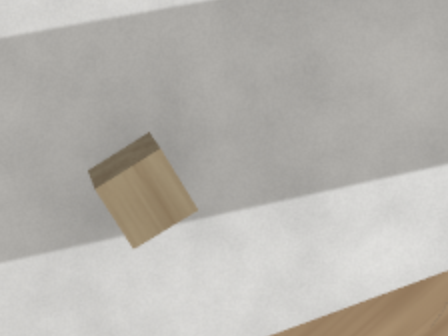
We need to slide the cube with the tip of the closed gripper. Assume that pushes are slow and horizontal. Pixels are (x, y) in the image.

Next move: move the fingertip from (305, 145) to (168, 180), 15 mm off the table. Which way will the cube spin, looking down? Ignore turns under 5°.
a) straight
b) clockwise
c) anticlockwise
a
